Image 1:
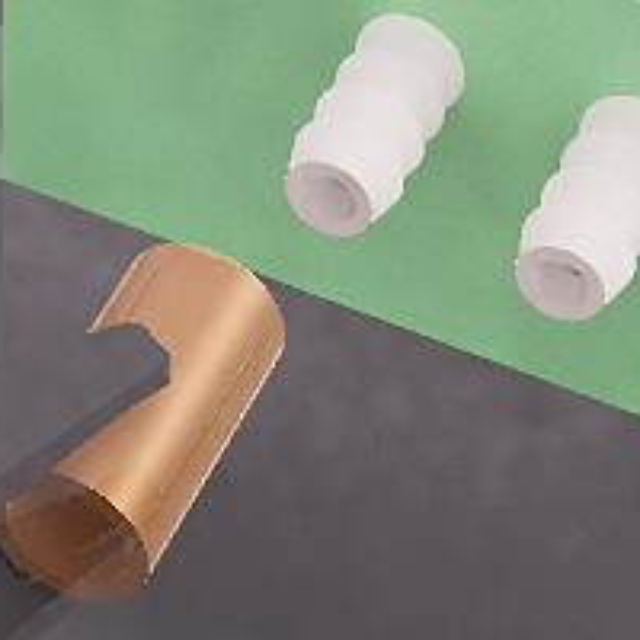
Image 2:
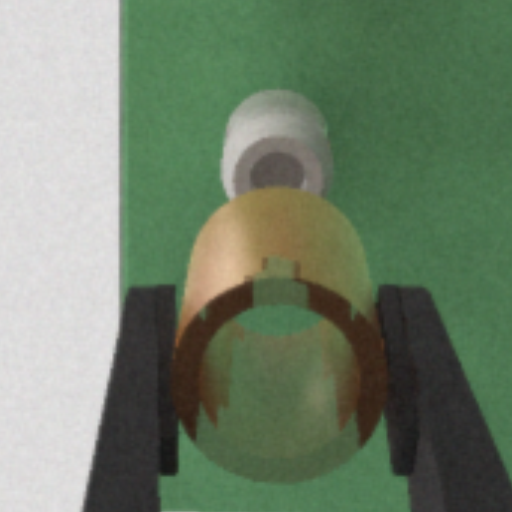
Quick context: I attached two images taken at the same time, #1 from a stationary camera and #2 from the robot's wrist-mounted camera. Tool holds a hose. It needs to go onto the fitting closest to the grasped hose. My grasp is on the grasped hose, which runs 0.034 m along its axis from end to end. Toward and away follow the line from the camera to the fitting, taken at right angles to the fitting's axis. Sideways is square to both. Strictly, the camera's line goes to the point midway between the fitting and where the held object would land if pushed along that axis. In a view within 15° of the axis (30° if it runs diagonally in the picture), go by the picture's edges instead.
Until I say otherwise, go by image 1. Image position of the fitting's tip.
[328, 199]
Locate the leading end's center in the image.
[207, 308]
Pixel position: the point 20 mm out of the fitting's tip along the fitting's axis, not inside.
[252, 325]
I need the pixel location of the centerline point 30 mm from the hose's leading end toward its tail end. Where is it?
[82, 511]
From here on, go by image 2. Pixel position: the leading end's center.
[277, 273]
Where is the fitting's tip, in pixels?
[277, 180]
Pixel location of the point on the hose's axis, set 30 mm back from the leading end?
[278, 368]
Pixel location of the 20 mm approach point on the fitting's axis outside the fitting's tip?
[279, 223]
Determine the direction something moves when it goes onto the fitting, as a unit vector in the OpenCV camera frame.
[0.07, -0.28, 0.96]
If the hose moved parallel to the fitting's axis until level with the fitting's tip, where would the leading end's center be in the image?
[276, 226]
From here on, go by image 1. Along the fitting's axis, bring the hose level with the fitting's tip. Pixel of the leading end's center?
[284, 183]
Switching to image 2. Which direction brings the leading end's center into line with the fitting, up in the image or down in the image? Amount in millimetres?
Up, 5.1 mm
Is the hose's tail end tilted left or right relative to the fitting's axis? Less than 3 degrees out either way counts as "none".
none
